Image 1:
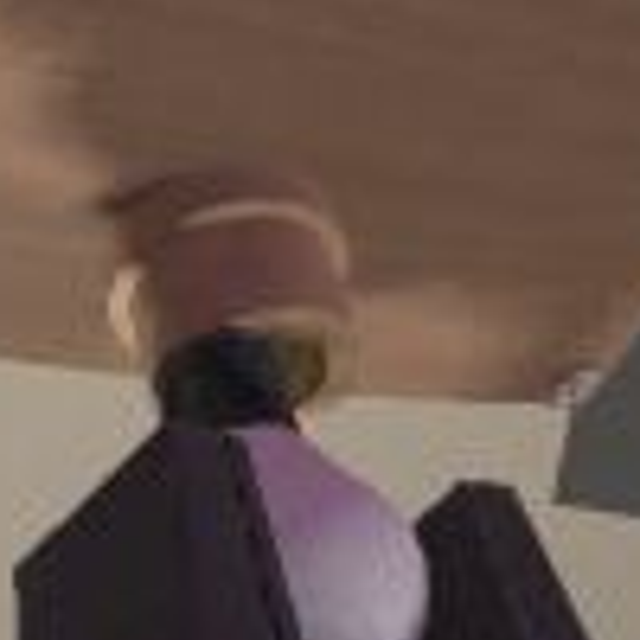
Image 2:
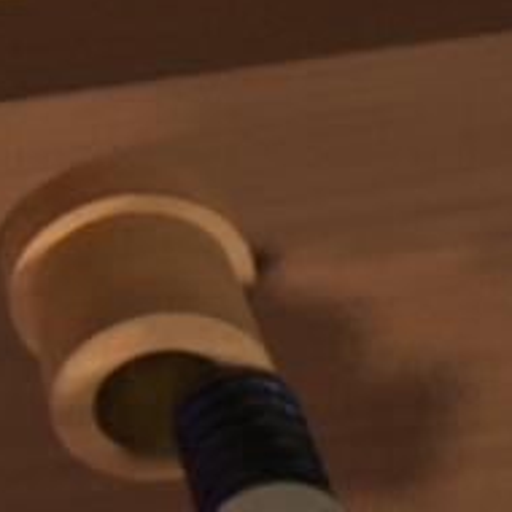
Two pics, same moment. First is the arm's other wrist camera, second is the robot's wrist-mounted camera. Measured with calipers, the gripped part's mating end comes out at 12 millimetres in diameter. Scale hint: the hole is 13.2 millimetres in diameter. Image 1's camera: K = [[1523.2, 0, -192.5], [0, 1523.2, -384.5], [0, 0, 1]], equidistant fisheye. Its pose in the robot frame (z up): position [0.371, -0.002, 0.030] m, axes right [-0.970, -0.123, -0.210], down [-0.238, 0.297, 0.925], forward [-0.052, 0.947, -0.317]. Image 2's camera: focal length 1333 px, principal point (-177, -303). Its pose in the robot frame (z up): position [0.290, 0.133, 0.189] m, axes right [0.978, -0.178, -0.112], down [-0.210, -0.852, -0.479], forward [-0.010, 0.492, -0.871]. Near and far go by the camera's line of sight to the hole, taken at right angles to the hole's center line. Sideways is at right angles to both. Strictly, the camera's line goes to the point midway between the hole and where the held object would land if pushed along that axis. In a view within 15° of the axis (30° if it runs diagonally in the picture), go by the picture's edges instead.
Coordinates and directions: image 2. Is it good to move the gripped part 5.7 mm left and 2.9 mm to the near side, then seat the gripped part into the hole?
Yes. It's already straight, so go ahead.
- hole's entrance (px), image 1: (261, 384)
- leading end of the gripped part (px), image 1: (213, 367)
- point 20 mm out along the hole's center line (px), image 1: (312, 553)
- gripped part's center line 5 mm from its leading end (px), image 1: (224, 408)
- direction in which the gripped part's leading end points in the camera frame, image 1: [-0.01, -0.37, 0.93]
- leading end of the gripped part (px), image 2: (232, 410)
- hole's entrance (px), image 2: (164, 402)
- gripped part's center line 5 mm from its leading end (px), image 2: (249, 459)
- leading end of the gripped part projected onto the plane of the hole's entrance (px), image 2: (231, 409)
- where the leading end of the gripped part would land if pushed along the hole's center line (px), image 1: (213, 366)
